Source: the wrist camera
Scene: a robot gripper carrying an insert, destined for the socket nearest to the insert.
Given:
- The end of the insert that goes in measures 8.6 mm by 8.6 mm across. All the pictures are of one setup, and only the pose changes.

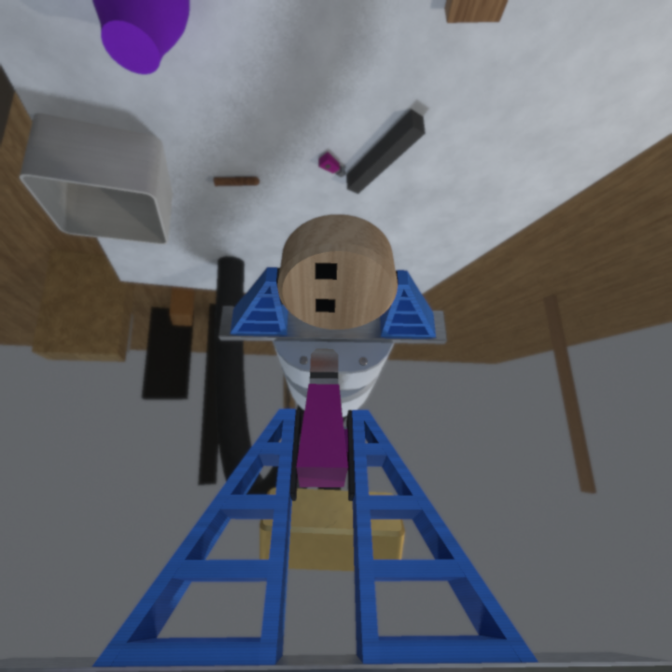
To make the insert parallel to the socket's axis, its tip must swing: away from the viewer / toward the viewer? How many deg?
0.0 degrees
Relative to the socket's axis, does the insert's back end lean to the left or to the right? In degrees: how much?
0.0 degrees
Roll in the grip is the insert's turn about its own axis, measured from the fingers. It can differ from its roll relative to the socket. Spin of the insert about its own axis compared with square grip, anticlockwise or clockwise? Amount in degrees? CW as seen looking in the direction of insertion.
0.0 degrees
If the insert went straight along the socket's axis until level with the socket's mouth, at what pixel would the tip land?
(326, 271)
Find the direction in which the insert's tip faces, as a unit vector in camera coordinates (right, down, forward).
[0.00, -0.79, 0.61]

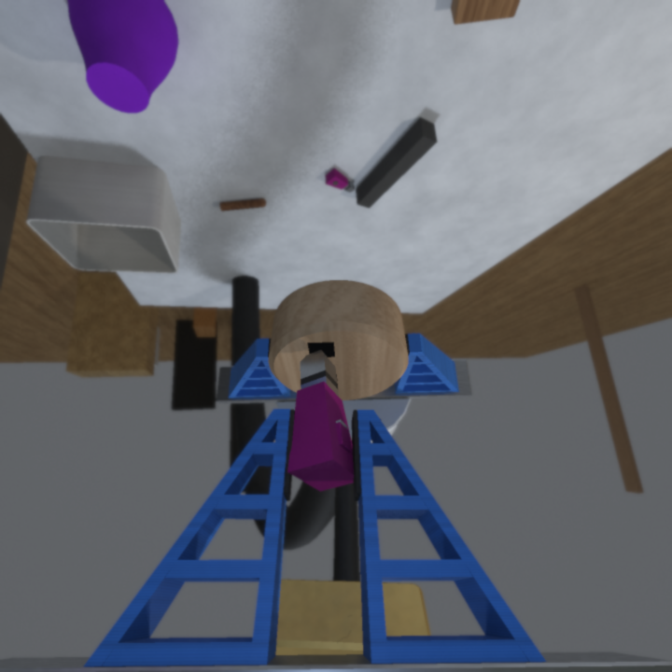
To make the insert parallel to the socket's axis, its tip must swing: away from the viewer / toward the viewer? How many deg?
toward, 4.2 degrees
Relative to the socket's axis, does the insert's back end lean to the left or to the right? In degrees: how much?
right, 4.8 degrees
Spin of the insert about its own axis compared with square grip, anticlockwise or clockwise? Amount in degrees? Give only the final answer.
anticlockwise, 27.5 degrees
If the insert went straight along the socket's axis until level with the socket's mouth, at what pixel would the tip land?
(317, 349)
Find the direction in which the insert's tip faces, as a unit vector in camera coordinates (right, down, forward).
[-0.09, -0.74, 0.66]

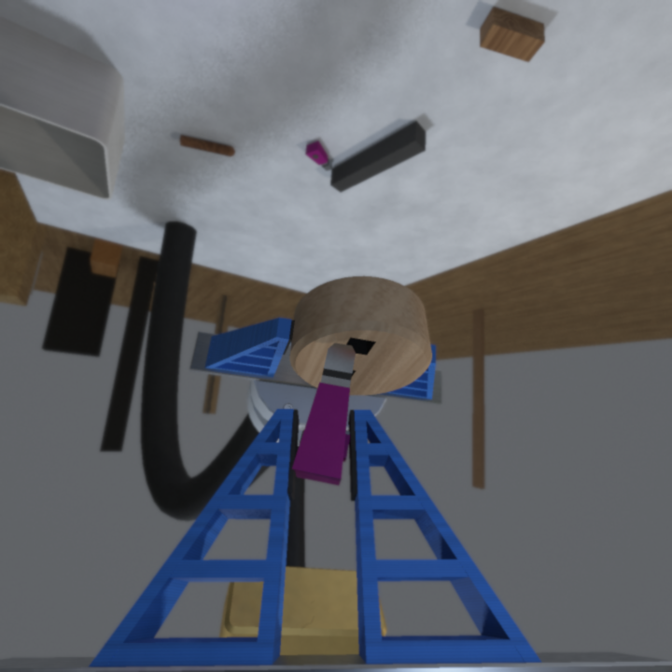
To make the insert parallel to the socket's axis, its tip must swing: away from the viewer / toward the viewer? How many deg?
away, 5.5 degrees
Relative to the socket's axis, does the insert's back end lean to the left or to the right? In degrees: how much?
left, 10.1 degrees
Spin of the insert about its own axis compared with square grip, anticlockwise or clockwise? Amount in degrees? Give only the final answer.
anticlockwise, 0.6 degrees
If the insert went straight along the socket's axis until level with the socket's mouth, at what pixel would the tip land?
(343, 342)
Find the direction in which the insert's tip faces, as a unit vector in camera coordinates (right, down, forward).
[0.18, -0.86, 0.47]

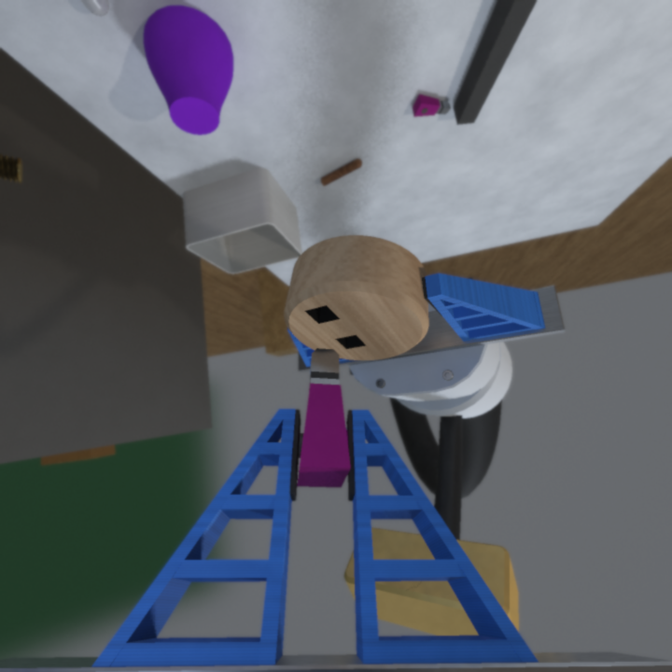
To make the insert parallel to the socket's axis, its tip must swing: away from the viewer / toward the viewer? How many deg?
toward, 8.8 degrees
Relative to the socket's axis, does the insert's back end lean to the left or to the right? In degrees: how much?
right, 5.2 degrees
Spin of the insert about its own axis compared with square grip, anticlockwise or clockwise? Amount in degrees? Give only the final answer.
clockwise, 4.7 degrees
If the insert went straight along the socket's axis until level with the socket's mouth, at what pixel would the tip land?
(328, 321)
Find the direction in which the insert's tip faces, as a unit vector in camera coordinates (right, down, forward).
[0.00, -0.79, 0.61]

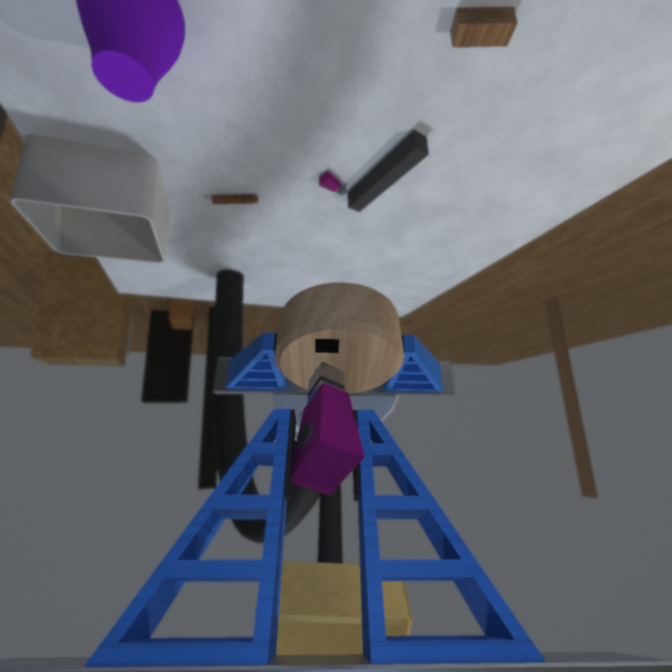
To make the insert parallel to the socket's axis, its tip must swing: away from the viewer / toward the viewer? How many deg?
toward, 19.3 degrees
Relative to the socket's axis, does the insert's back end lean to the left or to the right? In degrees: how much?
right, 0.1 degrees
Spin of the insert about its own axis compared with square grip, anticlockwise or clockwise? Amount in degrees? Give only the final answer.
clockwise, 28.0 degrees
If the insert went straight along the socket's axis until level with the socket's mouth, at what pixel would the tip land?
(326, 342)
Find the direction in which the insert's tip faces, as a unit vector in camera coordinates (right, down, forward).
[-0.02, -0.54, 0.84]

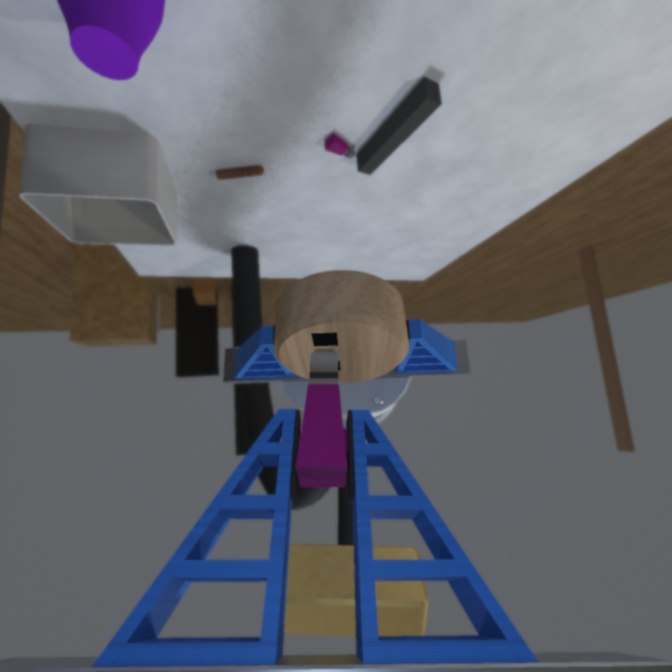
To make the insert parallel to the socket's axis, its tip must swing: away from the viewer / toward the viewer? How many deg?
toward, 5.6 degrees
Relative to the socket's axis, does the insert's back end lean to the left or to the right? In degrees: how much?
left, 0.6 degrees
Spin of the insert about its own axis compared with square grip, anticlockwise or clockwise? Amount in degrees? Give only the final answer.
anticlockwise, 1.2 degrees
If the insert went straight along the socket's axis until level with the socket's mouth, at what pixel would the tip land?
(324, 334)
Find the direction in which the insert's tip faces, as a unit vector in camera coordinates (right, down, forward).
[0.00, -0.79, 0.61]

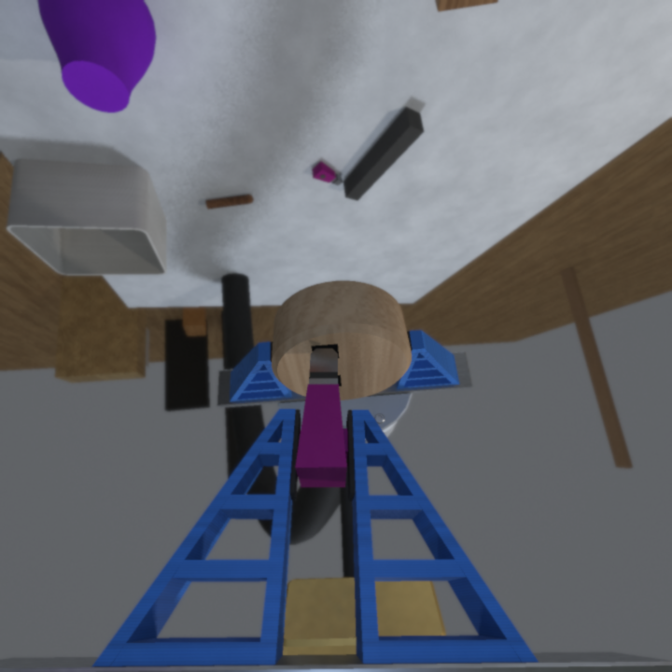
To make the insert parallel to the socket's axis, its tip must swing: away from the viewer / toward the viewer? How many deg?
toward, 1.2 degrees
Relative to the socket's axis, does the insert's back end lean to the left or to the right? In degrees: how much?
left, 2.9 degrees
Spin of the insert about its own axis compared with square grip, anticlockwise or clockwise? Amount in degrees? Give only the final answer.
anticlockwise, 1.8 degrees
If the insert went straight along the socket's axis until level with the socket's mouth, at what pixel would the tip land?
(324, 349)
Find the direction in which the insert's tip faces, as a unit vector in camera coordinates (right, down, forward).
[0.00, -0.79, 0.61]

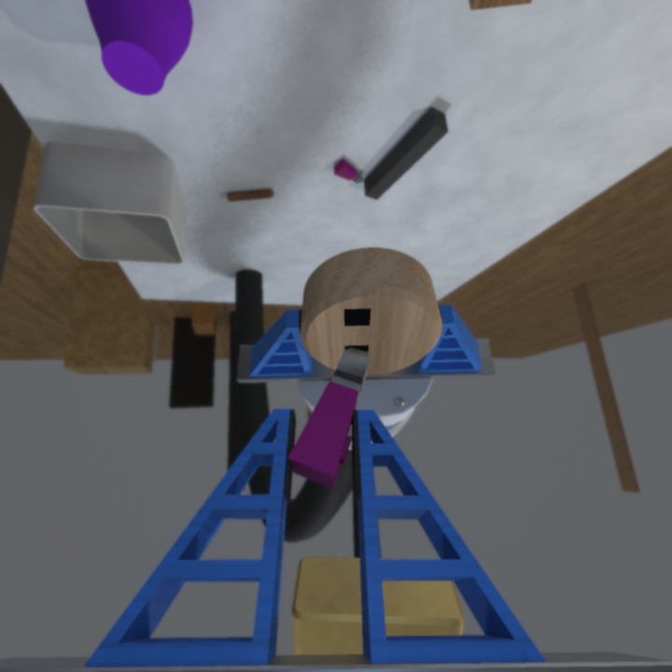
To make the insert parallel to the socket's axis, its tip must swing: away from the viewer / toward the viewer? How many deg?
away, 2.8 degrees
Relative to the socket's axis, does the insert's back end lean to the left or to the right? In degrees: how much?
left, 20.8 degrees
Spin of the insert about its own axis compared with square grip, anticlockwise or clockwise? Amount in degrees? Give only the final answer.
anticlockwise, 1.0 degrees
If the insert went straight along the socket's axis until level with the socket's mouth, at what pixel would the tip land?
(357, 325)
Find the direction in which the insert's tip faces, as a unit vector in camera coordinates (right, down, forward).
[0.35, -0.78, 0.51]
